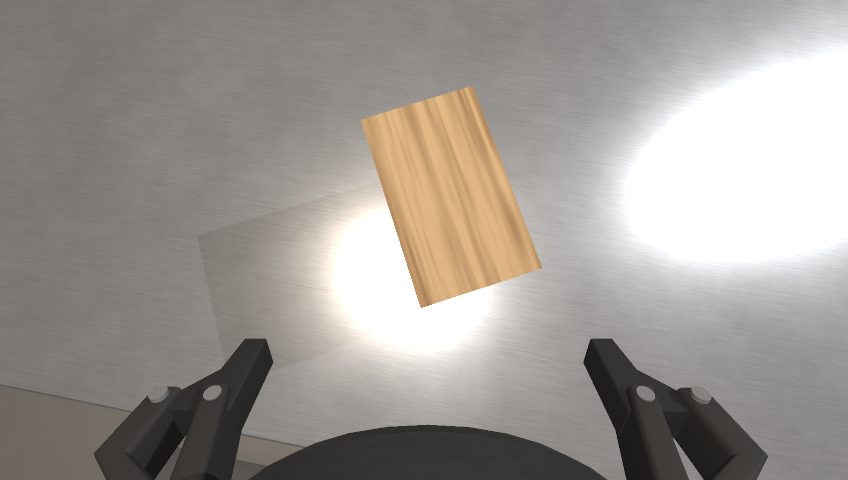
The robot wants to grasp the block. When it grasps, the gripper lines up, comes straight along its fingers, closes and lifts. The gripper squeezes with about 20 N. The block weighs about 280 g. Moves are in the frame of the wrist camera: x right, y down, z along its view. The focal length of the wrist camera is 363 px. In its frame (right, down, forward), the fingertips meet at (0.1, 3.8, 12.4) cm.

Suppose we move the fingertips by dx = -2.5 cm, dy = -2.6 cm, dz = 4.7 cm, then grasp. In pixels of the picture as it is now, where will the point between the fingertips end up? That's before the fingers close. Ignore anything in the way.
(374, 264)

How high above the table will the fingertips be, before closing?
8.0 cm

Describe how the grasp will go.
A finger hits the block on the way in.

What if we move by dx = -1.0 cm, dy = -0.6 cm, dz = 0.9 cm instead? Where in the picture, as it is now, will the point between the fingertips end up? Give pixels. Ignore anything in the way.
(399, 326)

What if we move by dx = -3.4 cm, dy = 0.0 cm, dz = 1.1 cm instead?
(335, 341)

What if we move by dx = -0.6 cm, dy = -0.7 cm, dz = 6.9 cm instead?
(415, 297)

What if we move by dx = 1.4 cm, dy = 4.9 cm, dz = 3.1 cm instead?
(459, 443)
